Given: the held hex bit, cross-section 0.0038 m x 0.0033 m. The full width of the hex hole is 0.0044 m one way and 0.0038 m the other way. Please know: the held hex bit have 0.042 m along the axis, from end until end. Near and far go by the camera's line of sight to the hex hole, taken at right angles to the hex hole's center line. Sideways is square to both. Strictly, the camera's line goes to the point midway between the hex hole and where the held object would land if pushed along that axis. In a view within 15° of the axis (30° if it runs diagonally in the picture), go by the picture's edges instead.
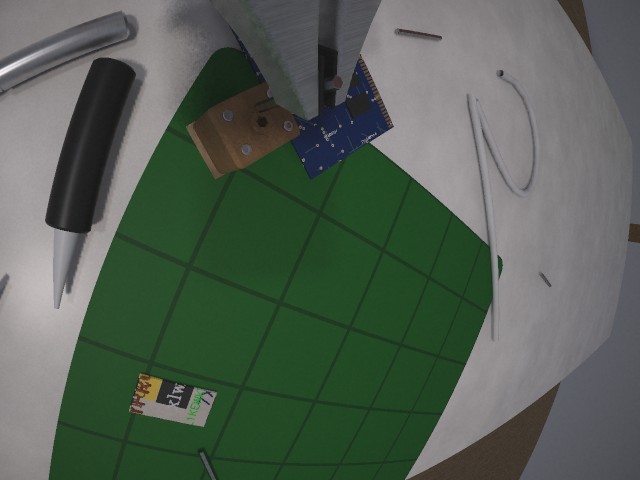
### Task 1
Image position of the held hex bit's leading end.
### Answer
[258, 108]
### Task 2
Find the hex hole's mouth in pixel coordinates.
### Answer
[262, 121]
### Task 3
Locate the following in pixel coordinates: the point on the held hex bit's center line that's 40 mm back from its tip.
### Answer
[333, 83]
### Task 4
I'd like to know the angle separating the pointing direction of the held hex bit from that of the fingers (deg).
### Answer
57°
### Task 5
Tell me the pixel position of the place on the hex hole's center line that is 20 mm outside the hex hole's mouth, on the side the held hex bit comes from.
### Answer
[291, 107]
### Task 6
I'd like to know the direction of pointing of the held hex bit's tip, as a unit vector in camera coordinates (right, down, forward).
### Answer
[-0.58, -0.16, 0.80]
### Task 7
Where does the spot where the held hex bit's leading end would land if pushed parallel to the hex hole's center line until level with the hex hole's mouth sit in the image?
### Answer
[253, 110]
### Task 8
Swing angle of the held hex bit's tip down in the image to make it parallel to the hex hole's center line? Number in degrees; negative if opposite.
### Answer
5
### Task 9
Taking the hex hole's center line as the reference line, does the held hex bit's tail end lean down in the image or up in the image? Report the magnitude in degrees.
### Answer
Down, 5°
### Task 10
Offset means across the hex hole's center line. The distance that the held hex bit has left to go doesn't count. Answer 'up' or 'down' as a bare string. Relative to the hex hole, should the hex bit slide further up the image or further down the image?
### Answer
down
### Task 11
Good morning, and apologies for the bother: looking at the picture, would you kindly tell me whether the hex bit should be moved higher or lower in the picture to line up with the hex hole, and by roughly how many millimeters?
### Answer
Lower, by 4.9 mm
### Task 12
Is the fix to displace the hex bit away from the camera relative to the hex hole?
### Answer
Yes
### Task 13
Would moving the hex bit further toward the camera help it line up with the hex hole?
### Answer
No
